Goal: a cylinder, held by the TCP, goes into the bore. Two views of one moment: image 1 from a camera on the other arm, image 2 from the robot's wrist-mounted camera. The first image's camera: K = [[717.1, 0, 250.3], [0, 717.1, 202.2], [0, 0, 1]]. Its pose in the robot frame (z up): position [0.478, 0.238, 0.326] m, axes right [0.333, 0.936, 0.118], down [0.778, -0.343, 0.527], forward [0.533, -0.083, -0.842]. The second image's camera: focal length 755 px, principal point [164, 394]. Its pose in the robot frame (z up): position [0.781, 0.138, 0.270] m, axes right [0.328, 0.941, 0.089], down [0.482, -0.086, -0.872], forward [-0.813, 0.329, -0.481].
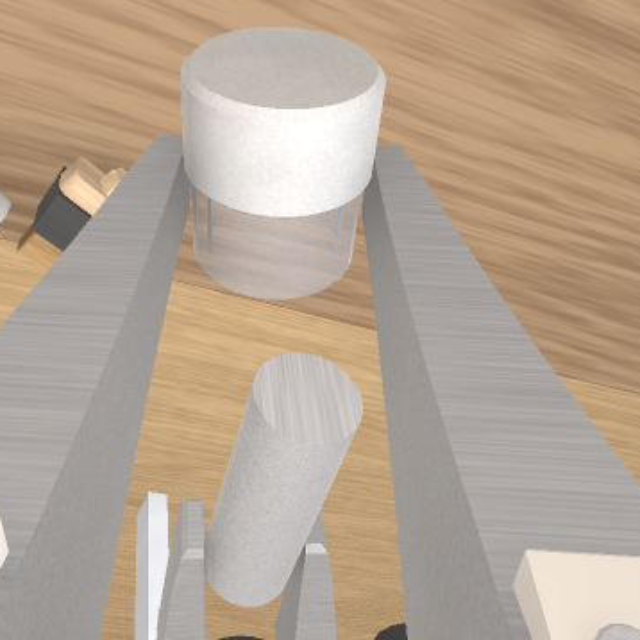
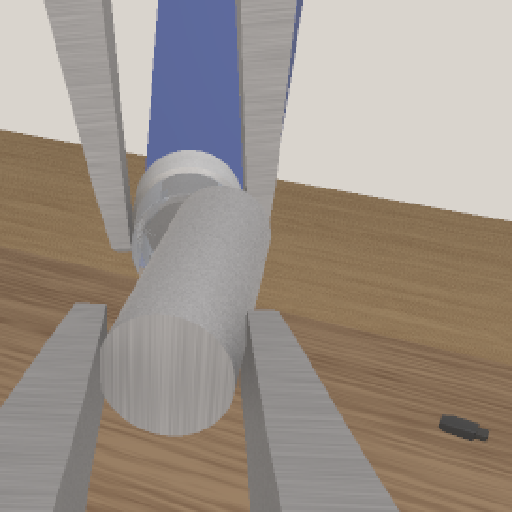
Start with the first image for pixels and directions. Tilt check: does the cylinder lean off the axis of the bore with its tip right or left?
right
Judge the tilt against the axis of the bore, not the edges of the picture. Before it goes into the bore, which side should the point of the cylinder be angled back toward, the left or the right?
It should be angled back toward the left.
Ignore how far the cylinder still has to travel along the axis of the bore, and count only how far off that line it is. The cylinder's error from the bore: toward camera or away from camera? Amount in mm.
Toward camera, 15.8 mm.
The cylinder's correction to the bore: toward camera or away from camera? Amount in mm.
Away from camera, 15.8 mm.
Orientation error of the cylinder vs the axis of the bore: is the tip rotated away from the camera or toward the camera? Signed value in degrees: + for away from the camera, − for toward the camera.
1
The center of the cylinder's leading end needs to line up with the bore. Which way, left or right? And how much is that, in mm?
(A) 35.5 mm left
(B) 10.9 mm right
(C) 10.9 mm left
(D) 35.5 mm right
C
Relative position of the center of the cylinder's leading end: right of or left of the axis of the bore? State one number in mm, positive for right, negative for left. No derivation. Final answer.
10.9
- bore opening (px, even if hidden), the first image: [272, 245]
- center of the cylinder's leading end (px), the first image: [308, 395]
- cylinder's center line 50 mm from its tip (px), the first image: [263, 514]
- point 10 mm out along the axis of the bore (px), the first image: [270, 278]
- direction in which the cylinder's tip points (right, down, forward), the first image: [0.20, -0.80, -0.57]
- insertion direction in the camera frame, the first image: [0.03, -0.81, -0.59]
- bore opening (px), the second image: [188, 250]
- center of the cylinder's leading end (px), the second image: [221, 233]
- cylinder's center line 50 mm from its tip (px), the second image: [187, 319]
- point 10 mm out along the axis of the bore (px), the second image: [187, 262]
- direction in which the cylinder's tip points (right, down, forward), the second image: [0.20, -0.53, 0.82]
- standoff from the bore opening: 30.6 mm
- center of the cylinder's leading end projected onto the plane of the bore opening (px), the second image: [218, 196]
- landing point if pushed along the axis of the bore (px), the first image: [319, 298]
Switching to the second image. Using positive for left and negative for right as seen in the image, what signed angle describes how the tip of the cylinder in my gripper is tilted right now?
-10°
